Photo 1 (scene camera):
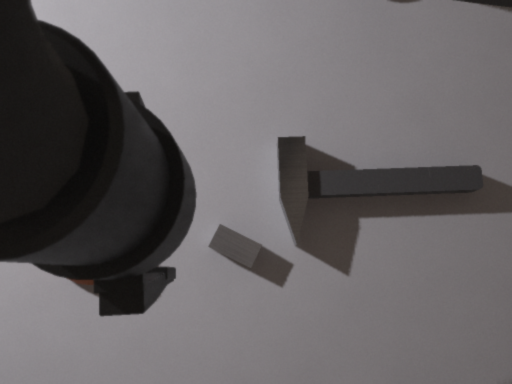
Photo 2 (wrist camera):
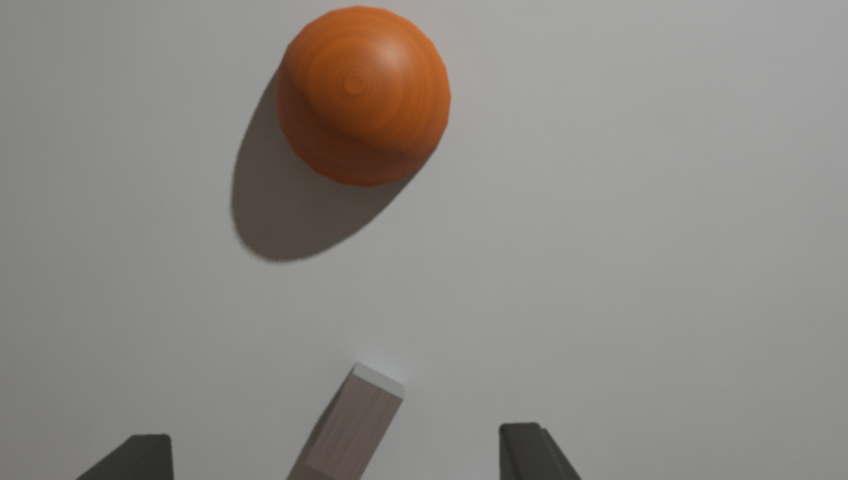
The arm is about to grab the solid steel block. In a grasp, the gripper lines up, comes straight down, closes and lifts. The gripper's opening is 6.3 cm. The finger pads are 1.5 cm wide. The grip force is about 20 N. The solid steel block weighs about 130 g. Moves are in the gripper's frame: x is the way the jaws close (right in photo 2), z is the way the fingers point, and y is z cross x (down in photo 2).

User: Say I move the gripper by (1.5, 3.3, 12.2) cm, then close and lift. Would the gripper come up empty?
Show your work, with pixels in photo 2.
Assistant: Open fingertips: (343, 397) and (493, 393)
Their height above the table: 1.3 cm
Way in: a finger hits the solid steel block at (342, 418).
Answer: Yes
